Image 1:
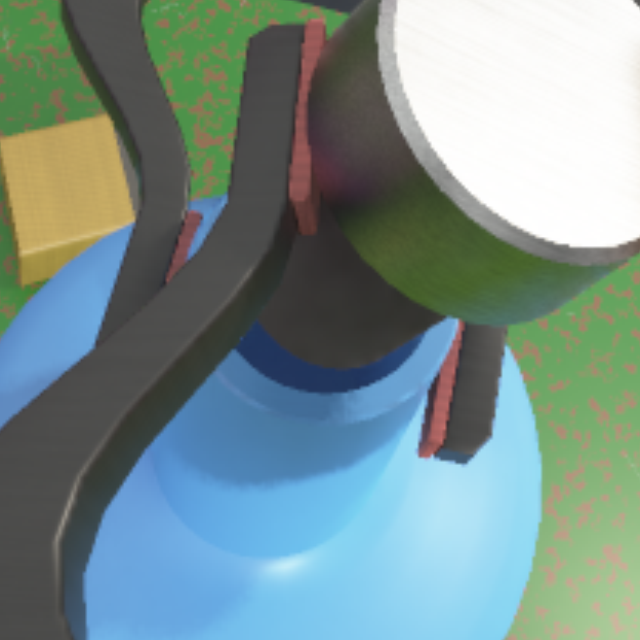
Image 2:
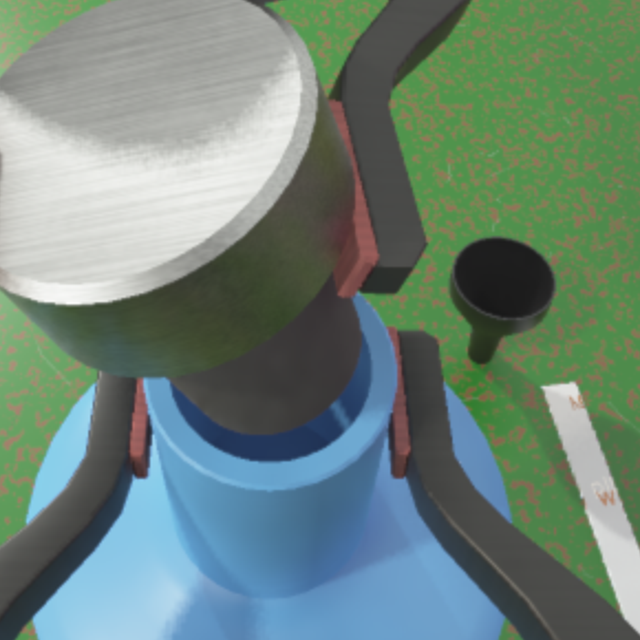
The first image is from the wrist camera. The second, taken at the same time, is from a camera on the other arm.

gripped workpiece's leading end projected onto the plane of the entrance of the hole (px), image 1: (325, 282)
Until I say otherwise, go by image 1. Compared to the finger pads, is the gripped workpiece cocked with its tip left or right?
left
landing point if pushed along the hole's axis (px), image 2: (271, 362)
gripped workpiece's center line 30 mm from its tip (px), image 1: (488, 129)
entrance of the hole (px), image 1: (327, 280)
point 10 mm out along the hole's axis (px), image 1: (344, 233)
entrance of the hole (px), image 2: (270, 364)
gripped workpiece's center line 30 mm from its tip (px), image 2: (168, 191)
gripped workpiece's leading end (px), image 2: (271, 346)
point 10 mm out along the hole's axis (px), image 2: (270, 319)
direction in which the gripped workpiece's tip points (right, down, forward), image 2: [0.28, 0.58, 0.77]
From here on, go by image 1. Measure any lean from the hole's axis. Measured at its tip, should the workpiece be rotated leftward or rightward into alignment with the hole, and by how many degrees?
Rightward, 17.0°
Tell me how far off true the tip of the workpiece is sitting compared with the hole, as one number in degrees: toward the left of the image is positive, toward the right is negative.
17.0°
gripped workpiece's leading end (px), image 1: (332, 265)
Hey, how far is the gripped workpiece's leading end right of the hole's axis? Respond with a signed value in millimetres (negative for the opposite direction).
0.0
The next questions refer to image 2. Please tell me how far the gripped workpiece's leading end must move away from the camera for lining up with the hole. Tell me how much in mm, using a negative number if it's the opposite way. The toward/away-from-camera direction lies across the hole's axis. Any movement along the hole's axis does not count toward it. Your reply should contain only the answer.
-0.3
